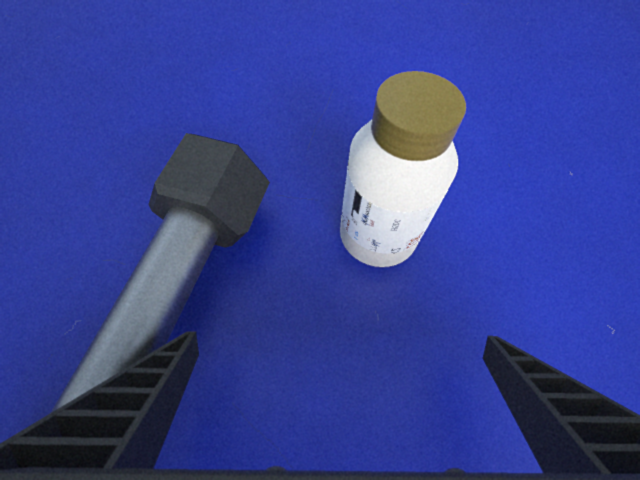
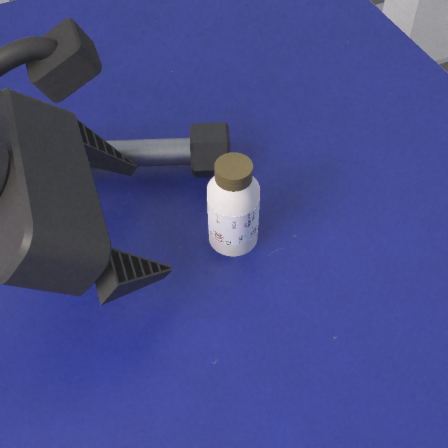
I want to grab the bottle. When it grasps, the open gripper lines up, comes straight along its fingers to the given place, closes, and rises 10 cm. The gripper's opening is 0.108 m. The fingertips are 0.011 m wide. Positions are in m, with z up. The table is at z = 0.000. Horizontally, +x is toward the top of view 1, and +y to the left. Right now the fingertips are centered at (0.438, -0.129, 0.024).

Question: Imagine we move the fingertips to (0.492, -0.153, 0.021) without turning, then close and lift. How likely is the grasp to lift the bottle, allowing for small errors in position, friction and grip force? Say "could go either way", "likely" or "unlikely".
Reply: likely

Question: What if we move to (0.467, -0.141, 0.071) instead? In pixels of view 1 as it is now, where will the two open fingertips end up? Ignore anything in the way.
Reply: (209, 208) and (569, 215)
